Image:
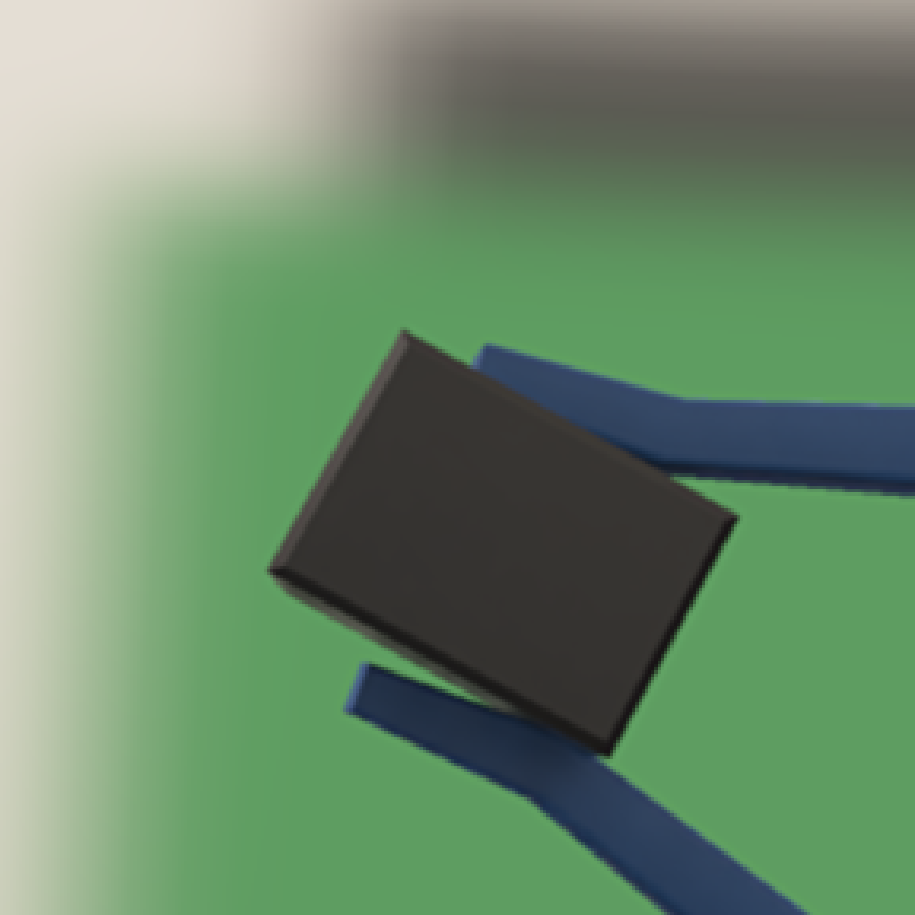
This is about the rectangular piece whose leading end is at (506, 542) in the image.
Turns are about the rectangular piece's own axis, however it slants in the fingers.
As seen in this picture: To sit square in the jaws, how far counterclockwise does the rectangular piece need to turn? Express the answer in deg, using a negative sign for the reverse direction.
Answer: 9
